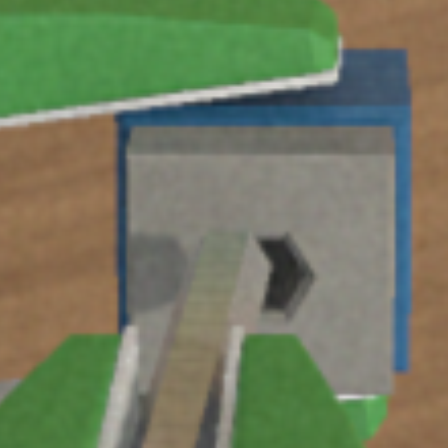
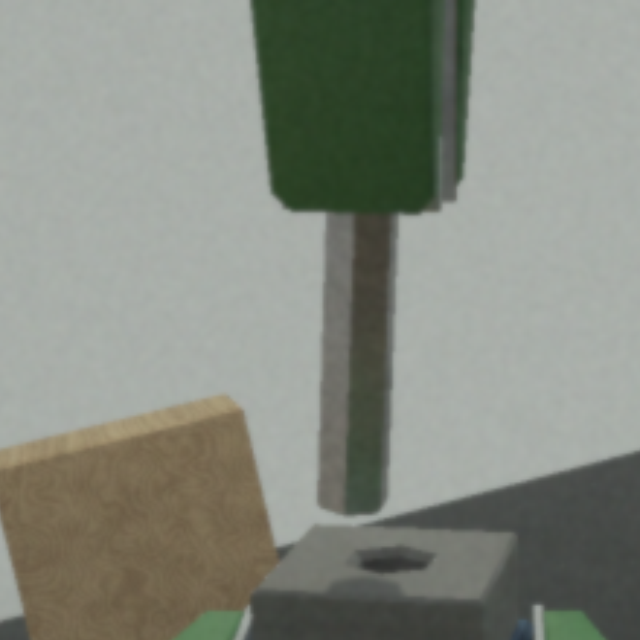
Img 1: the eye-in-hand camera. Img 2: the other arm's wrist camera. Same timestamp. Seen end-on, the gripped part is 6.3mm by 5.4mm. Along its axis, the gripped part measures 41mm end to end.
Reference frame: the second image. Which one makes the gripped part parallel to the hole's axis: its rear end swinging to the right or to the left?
Left
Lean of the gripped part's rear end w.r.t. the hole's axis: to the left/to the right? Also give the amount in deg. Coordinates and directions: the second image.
Right, 2 degrees
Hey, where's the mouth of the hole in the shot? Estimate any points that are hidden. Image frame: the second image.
x=391, y=559
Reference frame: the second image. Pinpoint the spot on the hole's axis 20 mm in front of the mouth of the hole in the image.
x=389, y=331
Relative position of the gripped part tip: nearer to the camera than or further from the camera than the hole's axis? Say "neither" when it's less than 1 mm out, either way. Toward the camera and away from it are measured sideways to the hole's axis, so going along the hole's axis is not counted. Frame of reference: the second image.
Nearer
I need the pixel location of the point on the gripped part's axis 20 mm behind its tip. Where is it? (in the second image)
x=360, y=276
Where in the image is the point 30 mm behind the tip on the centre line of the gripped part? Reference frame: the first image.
x=183, y=435
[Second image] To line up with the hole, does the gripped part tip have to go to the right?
Yes
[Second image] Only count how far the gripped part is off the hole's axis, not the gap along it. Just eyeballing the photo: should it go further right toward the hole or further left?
It should go further right.
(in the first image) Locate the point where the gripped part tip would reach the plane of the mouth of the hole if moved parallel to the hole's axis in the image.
x=232, y=241
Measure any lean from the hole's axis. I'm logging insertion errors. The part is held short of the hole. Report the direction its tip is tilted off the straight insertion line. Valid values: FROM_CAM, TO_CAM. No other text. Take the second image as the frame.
FROM_CAM
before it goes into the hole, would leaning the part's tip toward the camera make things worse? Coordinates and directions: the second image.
no
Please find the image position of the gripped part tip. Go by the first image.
x=229, y=263
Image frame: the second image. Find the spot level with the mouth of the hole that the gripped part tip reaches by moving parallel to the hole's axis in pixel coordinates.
x=353, y=565
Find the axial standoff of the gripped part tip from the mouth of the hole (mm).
5.2 mm
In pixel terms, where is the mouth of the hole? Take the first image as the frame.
x=260, y=277
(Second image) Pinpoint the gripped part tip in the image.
x=352, y=506
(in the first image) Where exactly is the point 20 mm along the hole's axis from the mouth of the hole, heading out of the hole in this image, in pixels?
x=251, y=370
